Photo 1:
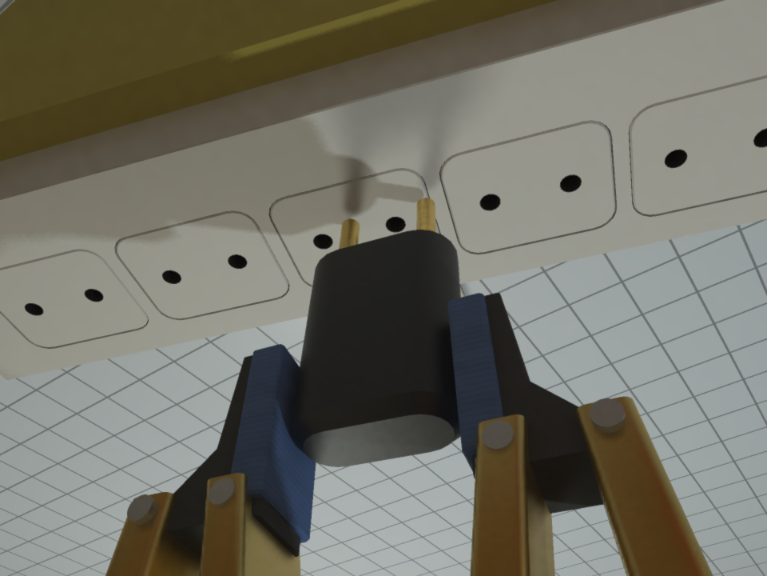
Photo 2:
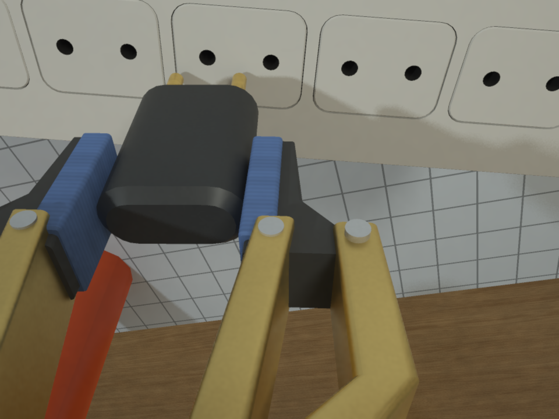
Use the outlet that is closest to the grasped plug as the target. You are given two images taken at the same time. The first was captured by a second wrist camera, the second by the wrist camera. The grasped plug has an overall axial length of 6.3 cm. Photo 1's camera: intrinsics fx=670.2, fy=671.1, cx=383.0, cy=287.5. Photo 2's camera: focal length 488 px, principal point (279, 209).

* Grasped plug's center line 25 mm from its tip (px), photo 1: (384, 287)
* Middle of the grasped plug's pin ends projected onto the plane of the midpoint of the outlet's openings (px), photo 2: (209, 74)
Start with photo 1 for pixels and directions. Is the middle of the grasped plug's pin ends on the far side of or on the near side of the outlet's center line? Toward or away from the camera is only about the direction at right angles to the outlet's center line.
Near side
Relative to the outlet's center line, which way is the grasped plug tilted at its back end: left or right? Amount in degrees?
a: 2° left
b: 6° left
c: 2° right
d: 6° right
a
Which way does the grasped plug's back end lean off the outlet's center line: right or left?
Left
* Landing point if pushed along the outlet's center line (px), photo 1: (387, 207)
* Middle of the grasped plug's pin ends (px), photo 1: (387, 214)
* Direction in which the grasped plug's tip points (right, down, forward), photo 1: [0.03, -0.69, 0.72]
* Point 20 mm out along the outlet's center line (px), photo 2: (231, 93)
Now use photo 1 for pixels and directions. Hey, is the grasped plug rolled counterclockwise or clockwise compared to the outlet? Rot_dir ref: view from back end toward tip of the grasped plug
Counterclockwise
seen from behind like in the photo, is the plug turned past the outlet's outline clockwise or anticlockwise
anticlockwise
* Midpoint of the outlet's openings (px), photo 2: (239, 60)
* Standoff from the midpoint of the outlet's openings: 3 mm
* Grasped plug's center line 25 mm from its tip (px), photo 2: (196, 124)
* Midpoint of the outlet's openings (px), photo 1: (358, 233)
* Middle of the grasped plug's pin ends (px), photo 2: (208, 78)
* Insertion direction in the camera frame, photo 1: [0.00, -0.69, 0.72]
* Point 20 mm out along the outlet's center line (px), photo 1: (356, 288)
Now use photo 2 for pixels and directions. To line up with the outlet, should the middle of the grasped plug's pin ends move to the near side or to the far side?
Near side
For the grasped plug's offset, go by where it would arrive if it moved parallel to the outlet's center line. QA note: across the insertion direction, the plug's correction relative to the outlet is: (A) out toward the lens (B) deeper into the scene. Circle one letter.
A
